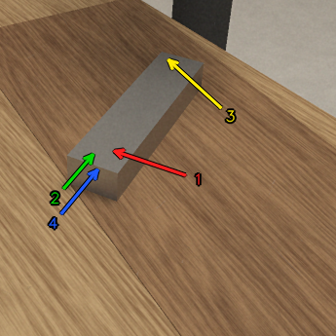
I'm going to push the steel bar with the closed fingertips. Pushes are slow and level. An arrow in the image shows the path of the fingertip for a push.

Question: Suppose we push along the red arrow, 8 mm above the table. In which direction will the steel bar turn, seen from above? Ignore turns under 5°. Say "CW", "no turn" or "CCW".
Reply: CW
